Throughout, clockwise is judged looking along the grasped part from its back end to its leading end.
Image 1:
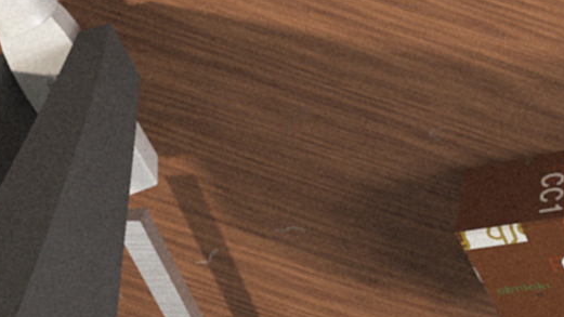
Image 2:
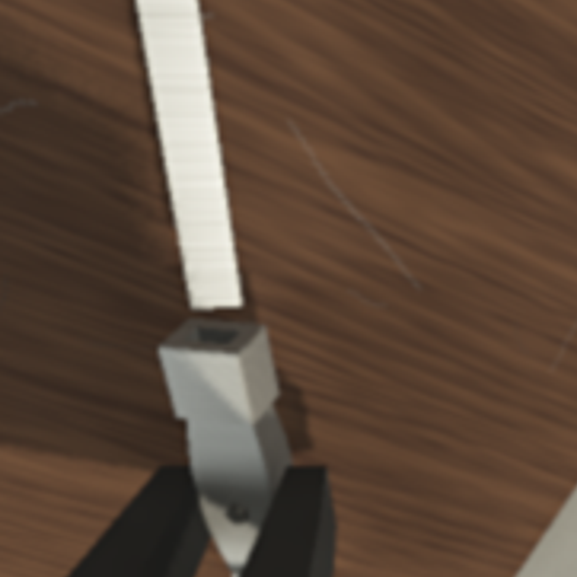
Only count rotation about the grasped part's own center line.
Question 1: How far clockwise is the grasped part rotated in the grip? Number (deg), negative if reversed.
-10.5
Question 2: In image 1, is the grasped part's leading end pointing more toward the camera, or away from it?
away
